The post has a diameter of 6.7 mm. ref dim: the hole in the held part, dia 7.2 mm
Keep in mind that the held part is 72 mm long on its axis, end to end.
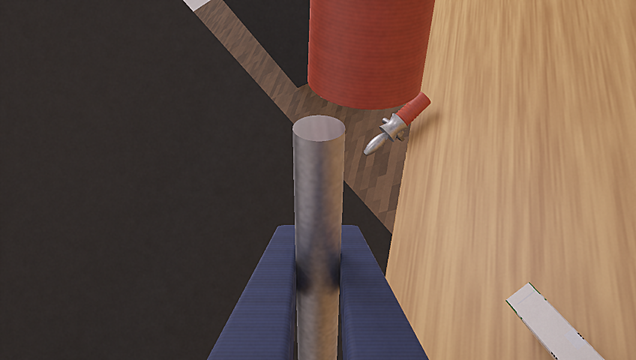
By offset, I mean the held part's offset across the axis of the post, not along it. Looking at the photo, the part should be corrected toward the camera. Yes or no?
Yes
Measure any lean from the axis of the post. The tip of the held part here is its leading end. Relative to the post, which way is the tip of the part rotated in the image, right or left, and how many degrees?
Left, 2 degrees
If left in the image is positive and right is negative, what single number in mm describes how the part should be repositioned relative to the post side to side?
+5.5 mm
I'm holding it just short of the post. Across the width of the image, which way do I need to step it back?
To the left.
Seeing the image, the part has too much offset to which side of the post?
The right
